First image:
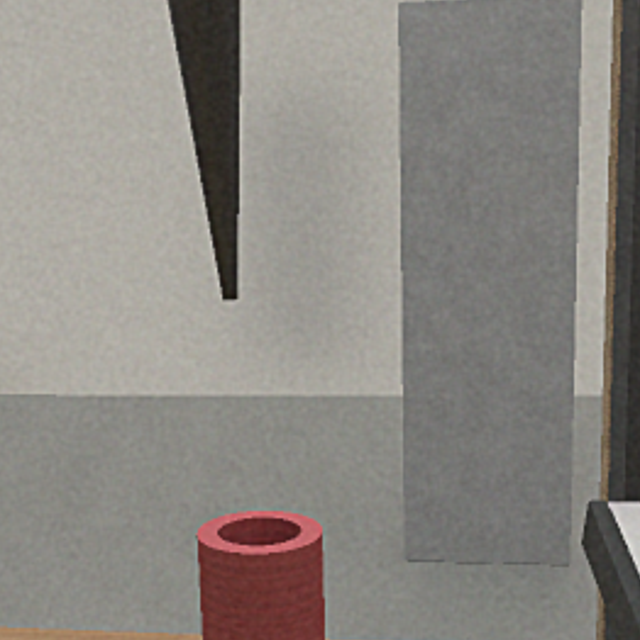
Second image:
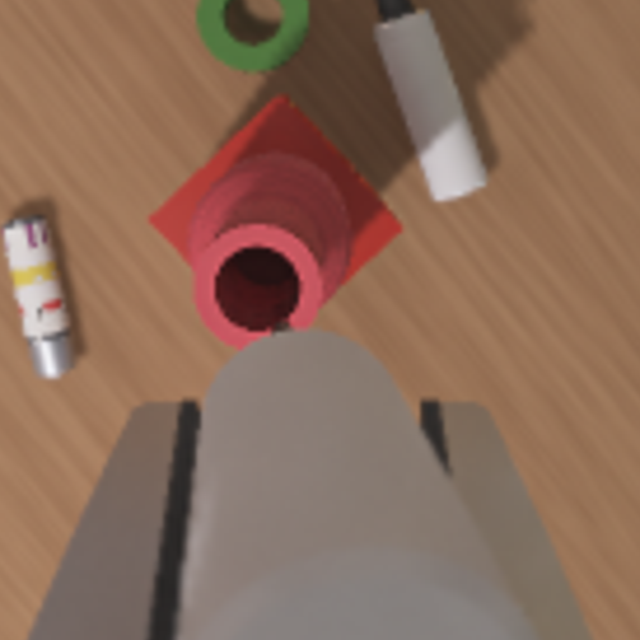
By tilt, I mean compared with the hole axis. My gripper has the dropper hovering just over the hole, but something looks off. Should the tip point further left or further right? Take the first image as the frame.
Further left.
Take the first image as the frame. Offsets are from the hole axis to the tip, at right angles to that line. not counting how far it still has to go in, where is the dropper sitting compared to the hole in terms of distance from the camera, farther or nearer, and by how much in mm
nearer, 3.5 mm
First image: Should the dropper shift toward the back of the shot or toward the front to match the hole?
Toward the back
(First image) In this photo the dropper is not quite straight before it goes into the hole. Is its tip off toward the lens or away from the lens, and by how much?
Away from the lens, 2°
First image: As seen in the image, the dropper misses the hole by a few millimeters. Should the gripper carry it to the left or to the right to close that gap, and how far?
To the right, 3.1 mm
